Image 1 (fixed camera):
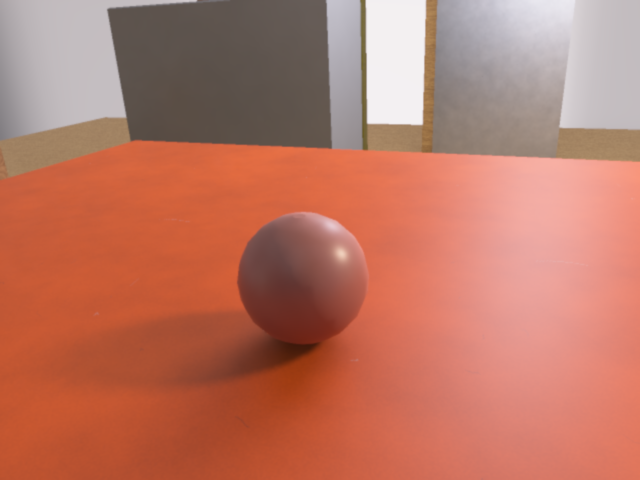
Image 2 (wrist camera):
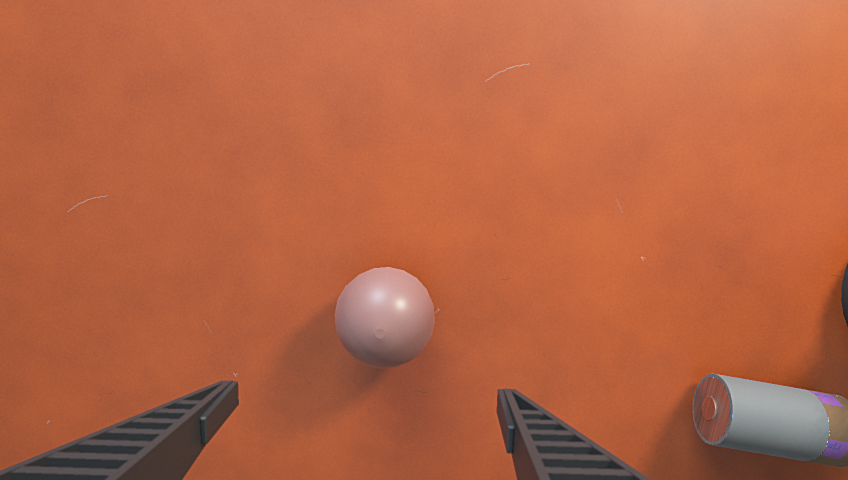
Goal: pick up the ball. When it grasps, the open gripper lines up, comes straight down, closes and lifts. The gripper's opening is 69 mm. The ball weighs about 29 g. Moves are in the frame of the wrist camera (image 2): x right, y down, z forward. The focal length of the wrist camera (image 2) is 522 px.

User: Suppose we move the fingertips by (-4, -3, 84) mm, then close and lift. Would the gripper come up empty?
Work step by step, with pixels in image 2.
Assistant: Open fingertips: (298, 327) and (459, 331)
Their height above the table: 38 mm
Way in: clear.
The fingers overlap it by 7 mm from their tips.
They meet a corner or a slope.
That's too steep for friction to hold.
Answer: Yes.

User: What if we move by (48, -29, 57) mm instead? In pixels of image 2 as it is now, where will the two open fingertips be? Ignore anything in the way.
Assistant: (419, 272) and (603, 276)

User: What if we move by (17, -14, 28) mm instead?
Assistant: (322, 322) and (537, 328)

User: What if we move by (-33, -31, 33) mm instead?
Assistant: (172, 269) and (381, 275)

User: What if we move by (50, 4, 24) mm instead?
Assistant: (424, 384) and (645, 390)

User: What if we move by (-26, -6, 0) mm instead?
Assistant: (141, 369) and (398, 376)

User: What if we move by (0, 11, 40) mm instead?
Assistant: (280, 391) and (481, 397)

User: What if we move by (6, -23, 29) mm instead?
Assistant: (287, 294) and (501, 300)

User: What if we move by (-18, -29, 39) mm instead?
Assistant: (226, 276) and (428, 281)
